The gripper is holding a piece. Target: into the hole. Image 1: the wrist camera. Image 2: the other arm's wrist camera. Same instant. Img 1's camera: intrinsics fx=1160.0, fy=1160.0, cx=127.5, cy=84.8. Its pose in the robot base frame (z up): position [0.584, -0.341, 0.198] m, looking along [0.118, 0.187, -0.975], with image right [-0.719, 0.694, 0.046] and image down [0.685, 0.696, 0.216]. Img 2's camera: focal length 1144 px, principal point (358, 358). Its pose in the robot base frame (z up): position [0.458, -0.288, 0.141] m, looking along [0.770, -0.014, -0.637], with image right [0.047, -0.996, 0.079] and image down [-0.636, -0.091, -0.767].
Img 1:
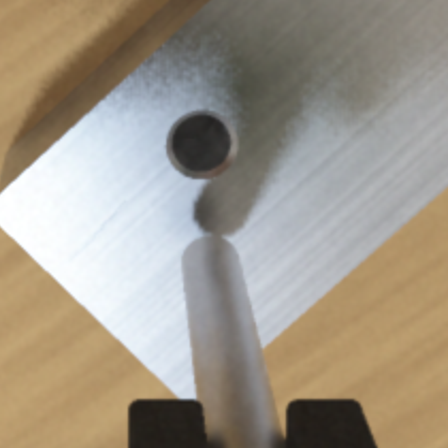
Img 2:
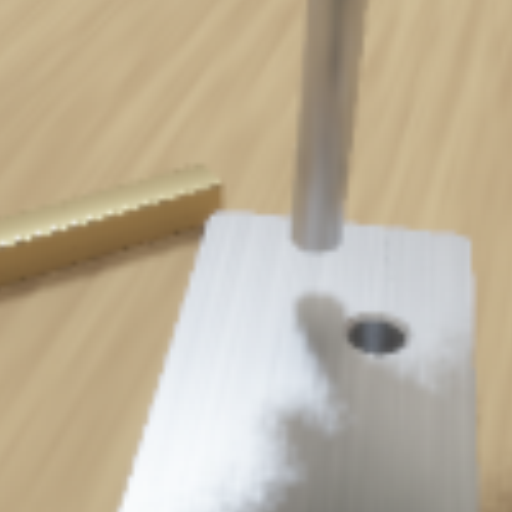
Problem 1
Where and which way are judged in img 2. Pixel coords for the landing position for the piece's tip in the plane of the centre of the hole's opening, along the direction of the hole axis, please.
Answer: (312, 288)

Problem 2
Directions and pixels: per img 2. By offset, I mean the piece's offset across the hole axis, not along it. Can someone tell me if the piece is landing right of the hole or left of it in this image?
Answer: It's landing left of it.

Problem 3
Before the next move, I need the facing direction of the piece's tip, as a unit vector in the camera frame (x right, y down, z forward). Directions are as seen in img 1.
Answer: [0.00, -0.23, 0.97]

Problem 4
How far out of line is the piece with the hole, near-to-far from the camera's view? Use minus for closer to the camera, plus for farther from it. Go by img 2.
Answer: +10.4 mm

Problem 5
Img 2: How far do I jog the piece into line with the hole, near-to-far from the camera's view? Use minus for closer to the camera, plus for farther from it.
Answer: -10.4 mm

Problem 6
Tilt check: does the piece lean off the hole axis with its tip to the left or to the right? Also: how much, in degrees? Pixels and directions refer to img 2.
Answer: 1° left

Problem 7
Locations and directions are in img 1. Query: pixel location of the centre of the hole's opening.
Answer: (201, 144)

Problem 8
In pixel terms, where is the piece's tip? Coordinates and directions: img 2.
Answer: (315, 242)

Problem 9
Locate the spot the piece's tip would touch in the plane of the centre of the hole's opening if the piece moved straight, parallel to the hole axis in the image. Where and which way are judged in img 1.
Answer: (203, 239)

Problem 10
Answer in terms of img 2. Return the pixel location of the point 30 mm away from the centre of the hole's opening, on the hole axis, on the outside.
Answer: (395, 171)

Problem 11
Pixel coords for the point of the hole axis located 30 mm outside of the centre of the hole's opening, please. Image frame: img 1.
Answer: (227, 206)

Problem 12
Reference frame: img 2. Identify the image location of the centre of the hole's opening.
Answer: (377, 332)

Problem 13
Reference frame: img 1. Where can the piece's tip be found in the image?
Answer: (209, 260)

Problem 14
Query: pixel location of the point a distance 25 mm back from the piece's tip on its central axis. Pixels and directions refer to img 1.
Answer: (223, 335)

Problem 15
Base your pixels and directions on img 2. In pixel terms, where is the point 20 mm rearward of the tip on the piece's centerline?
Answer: (325, 131)

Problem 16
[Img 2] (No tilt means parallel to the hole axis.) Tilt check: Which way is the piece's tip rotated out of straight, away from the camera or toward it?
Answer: The tip is rotated 3° toward the camera.

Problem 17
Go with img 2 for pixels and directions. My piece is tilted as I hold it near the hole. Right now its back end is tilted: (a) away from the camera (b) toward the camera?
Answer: a
